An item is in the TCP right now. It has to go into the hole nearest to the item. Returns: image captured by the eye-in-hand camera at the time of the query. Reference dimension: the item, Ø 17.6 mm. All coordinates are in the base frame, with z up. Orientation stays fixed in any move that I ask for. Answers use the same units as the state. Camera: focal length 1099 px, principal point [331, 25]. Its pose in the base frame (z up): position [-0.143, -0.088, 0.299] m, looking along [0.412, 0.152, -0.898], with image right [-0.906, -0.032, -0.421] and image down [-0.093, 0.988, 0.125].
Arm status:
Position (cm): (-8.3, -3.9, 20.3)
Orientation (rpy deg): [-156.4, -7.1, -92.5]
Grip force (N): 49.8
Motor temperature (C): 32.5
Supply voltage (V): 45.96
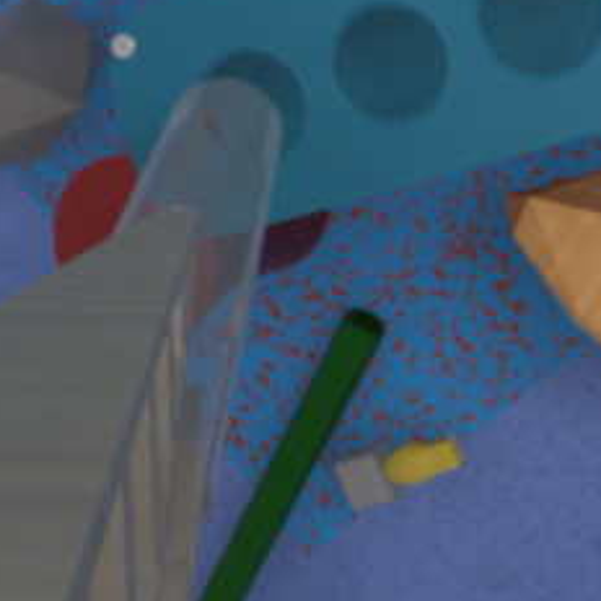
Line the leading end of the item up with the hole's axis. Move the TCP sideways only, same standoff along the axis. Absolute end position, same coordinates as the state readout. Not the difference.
(-8.1, -4.0, 20.3)
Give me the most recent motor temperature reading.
32.5 C
